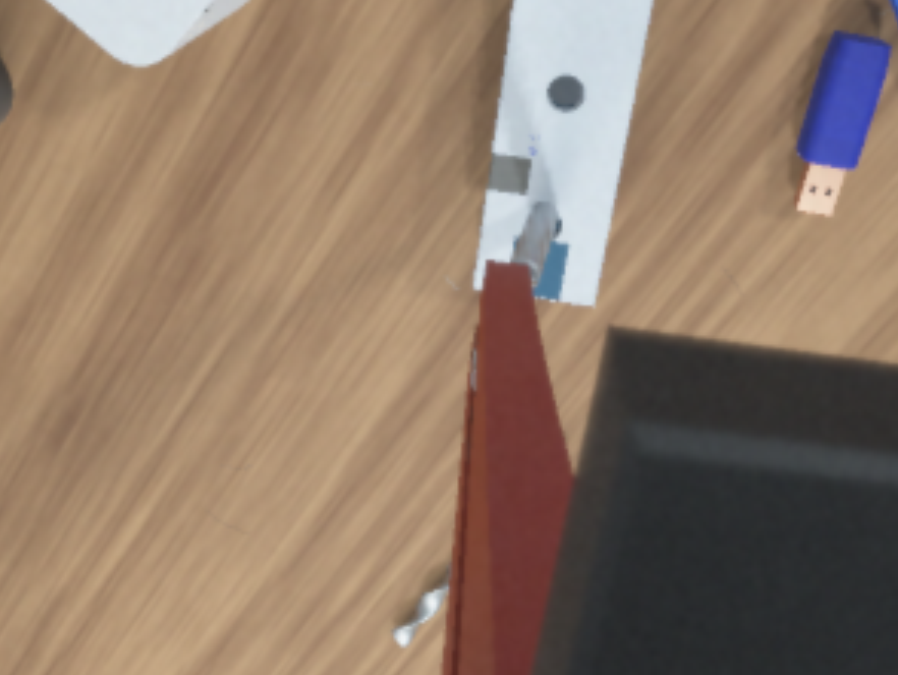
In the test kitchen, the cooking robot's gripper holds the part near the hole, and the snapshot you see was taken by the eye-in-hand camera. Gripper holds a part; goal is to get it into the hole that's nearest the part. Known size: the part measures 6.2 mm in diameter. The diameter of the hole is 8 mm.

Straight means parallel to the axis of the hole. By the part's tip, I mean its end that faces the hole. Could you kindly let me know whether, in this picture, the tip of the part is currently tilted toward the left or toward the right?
The tip is tilted toward the right.
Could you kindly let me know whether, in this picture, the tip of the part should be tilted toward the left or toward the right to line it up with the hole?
The tip should be tilted toward the left.
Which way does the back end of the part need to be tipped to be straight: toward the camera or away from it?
The back end needs to be tipped away from the camera.
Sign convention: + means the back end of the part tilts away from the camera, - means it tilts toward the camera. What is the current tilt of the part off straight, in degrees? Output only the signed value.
-3
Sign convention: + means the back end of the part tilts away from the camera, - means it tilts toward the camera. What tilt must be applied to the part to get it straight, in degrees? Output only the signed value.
+3
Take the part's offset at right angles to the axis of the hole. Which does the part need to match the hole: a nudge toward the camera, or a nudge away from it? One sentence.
It needs a nudge away from the camera.
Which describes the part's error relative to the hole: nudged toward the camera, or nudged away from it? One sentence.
It's nudged toward the camera.
